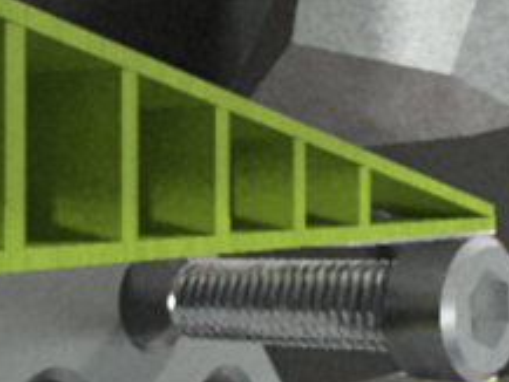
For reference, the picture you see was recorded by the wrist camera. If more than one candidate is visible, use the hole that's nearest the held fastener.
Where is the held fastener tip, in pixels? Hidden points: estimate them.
[197, 299]
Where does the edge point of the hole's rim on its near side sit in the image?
[126, 296]
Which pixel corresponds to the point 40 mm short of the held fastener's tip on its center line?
[426, 307]
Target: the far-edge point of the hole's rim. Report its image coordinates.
[187, 298]
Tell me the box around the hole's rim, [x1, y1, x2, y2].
[126, 252, 187, 342]
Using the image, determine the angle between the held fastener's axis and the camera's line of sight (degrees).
45°
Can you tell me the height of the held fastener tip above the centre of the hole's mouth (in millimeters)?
4 mm
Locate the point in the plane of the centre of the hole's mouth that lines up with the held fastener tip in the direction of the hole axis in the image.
[175, 298]
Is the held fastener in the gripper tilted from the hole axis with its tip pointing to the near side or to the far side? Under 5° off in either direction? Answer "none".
far side
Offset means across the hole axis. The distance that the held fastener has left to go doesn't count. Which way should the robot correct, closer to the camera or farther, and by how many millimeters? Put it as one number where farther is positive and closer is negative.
-4 mm
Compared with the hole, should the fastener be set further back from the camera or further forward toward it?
Further forward
